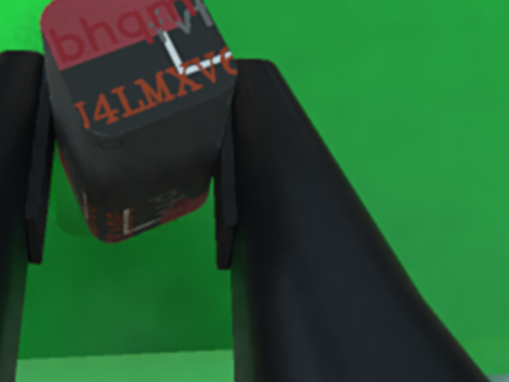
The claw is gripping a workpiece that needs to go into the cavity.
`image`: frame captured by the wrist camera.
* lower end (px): [133, 170]
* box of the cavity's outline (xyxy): [51, 111, 183, 237]
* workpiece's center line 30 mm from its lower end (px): [137, 49]
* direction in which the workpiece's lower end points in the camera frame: [-0.04, 0.47, 0.88]
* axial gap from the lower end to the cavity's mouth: 15 mm
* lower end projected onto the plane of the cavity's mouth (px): [133, 208]

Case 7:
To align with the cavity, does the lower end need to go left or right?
left

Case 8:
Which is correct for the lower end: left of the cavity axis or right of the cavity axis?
right

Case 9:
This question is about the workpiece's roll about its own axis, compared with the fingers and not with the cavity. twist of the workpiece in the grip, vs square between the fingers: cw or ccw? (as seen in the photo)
ccw

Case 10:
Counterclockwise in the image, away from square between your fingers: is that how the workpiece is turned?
Yes

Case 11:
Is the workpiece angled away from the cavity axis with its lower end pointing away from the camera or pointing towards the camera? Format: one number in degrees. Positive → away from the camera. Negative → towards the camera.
-1

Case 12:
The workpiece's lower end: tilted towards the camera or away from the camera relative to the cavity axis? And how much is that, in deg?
towards, 1°

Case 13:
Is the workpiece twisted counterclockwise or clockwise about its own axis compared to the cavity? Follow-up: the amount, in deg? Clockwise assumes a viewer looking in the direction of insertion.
counterclockwise, 21°

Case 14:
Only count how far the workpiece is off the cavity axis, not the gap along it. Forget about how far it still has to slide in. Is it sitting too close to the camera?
Yes
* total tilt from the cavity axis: 2°
